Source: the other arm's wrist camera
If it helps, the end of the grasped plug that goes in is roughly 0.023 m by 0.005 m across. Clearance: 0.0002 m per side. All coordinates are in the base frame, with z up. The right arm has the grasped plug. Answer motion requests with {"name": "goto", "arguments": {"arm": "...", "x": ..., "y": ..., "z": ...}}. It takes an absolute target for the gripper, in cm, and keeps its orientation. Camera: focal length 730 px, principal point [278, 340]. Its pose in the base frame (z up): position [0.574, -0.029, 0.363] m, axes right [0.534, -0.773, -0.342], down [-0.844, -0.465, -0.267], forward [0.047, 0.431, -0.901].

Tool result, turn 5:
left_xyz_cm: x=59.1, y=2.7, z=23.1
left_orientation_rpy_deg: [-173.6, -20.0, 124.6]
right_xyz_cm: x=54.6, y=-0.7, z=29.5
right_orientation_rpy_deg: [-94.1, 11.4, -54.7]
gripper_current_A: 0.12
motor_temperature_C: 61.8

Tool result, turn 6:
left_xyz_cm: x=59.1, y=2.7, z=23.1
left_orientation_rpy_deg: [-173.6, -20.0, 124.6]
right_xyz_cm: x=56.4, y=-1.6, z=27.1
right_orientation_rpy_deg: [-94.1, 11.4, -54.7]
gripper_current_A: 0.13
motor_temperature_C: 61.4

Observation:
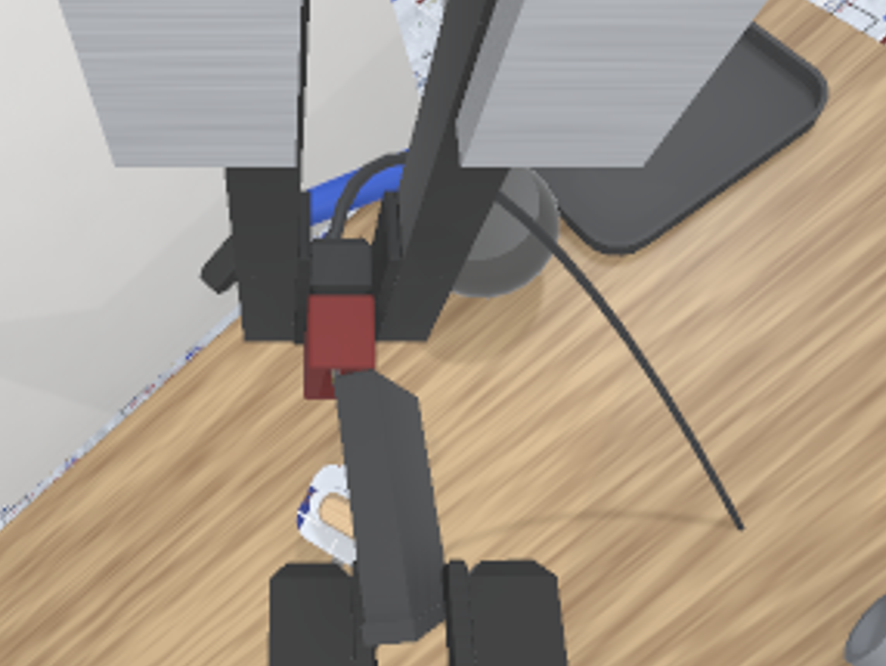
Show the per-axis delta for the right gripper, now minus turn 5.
x=1.8, y=-0.9, z=-2.4

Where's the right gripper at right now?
x=56.4, y=-1.6, z=27.1

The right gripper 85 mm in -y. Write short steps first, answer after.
Now at x=56.4, y=-1.6, z=27.1
Move by x=0.0, y=-8.5, z=0.0
x: 56.4 + 0.0 = 56.4
y: -1.6 - 8.5 = -10.1
z: 27.1 + 0.0 = 27.1
So: {"name": "goto", "arguments": {"arm": "right", "x": 56.4, "y": -10.1, "z": 27.1}}
